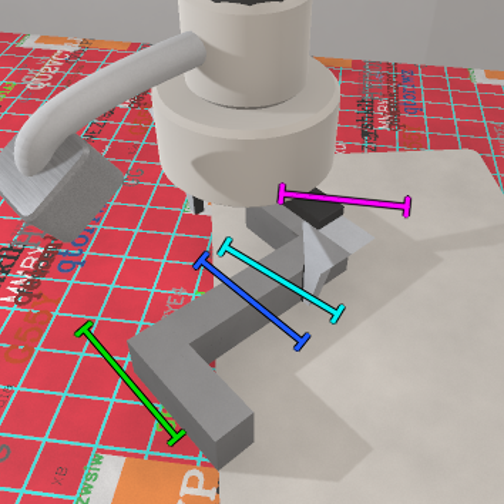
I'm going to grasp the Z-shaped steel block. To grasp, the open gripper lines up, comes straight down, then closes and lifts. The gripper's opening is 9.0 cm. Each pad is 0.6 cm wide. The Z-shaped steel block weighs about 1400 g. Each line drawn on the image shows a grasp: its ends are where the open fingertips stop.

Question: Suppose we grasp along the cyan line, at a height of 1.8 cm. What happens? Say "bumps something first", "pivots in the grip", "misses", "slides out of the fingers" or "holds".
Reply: pivots in the grip
